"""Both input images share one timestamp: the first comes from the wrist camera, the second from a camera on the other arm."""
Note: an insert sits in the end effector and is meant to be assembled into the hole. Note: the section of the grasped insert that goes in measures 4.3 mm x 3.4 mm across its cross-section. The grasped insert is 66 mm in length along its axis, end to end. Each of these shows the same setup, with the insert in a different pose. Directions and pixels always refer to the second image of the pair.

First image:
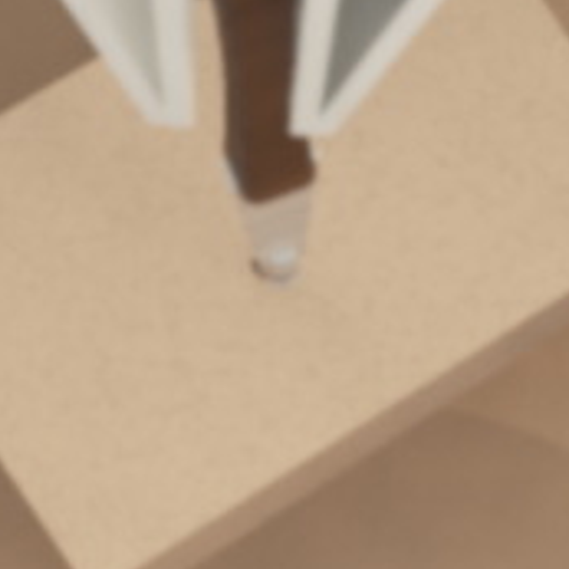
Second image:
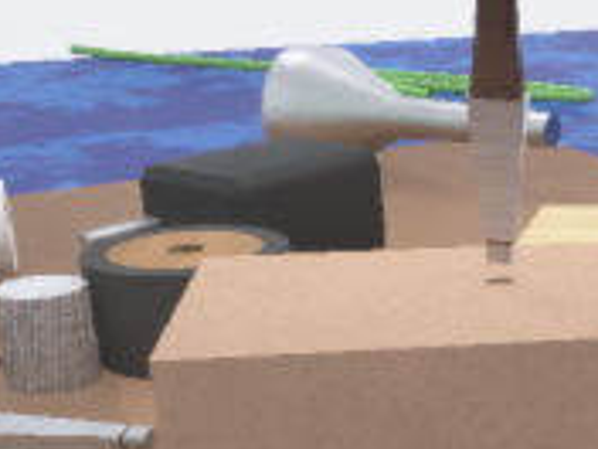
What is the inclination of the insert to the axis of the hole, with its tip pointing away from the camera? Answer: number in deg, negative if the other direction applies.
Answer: 4.8

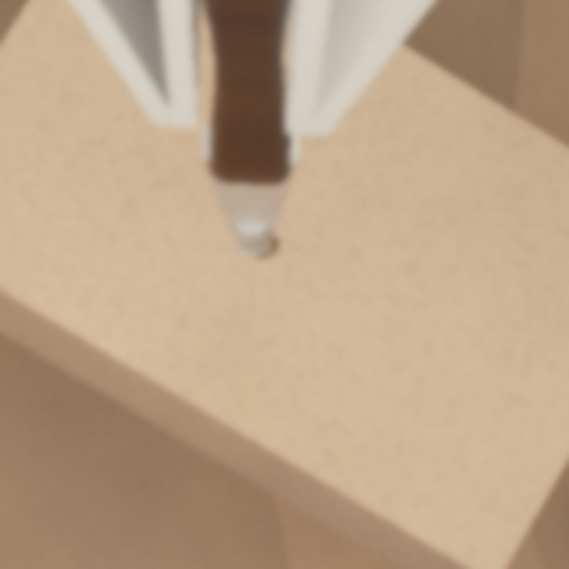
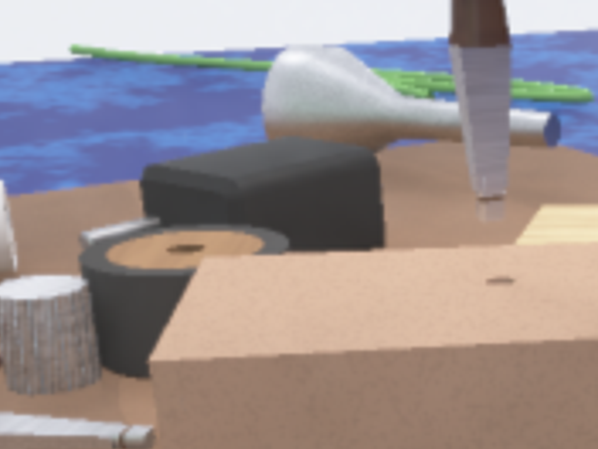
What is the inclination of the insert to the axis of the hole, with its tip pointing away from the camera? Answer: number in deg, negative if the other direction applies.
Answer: -2.2

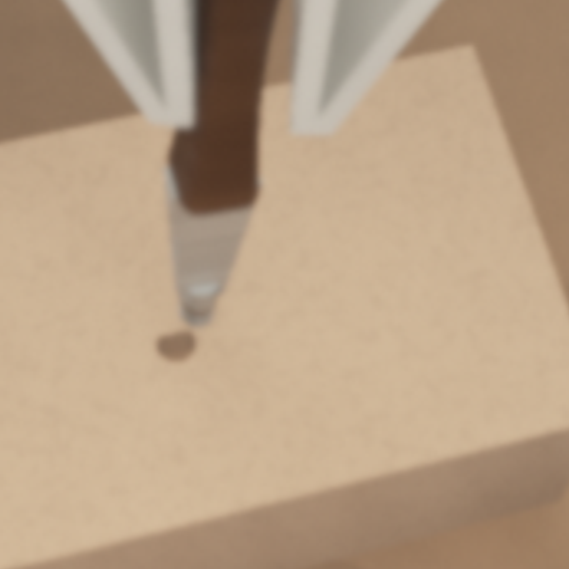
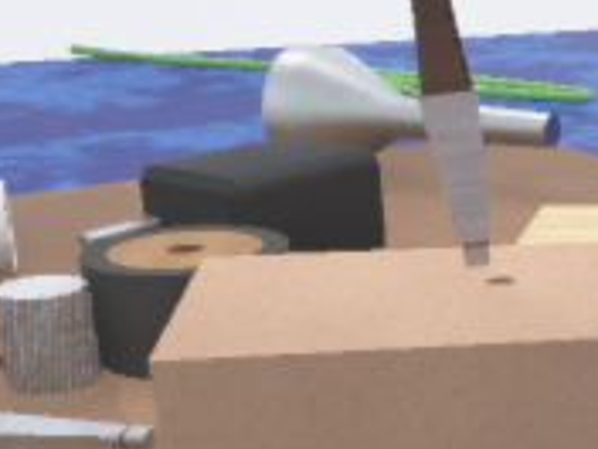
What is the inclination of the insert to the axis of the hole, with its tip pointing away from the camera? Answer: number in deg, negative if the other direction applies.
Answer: -3.0

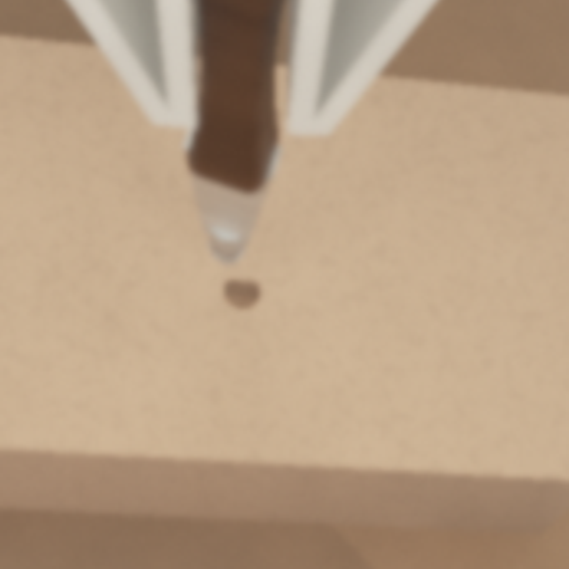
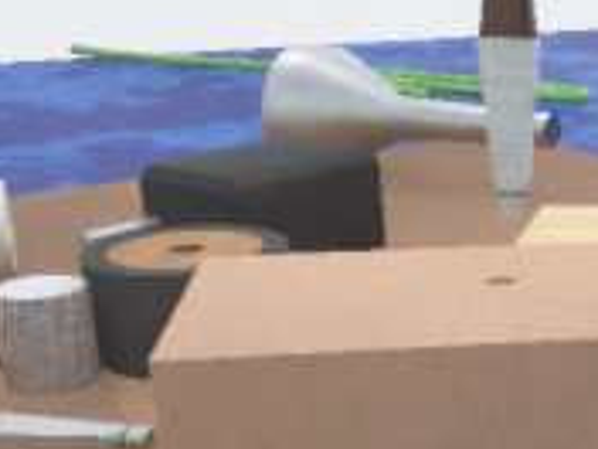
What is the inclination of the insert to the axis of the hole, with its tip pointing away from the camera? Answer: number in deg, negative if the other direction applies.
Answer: -6.6
